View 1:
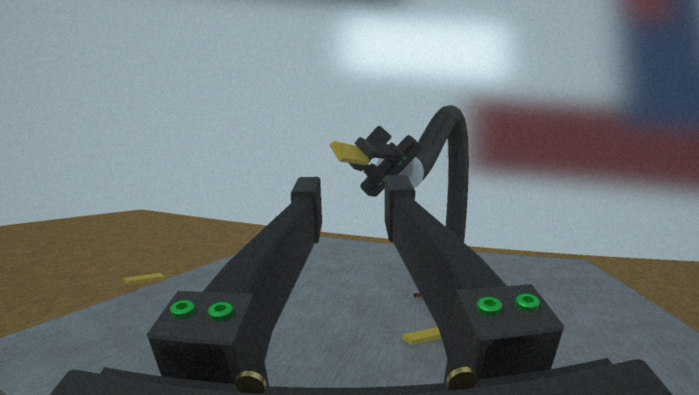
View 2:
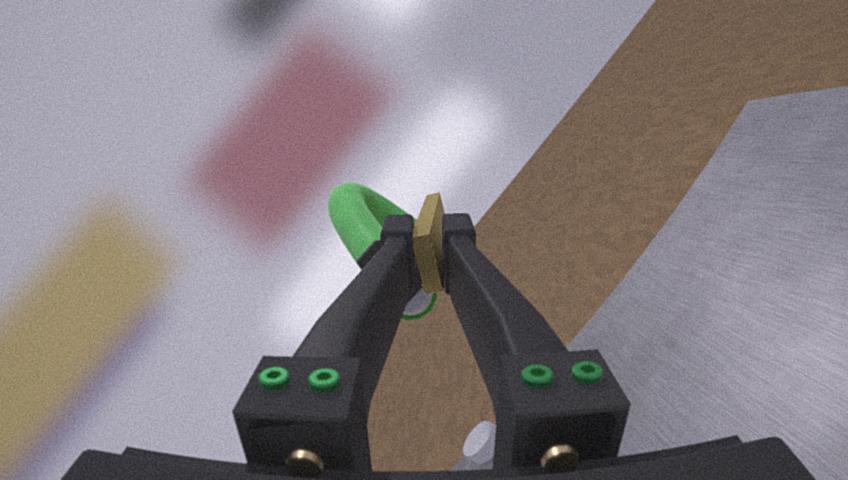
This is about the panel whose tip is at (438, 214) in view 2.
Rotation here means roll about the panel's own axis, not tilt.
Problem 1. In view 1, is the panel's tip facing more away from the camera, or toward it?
Toward
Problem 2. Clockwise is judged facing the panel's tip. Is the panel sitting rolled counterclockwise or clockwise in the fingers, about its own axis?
Clockwise
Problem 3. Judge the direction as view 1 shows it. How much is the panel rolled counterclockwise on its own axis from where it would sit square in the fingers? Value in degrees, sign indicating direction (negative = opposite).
-13
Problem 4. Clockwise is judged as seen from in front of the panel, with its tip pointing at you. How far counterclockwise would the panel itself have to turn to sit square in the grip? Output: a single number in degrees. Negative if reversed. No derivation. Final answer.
13
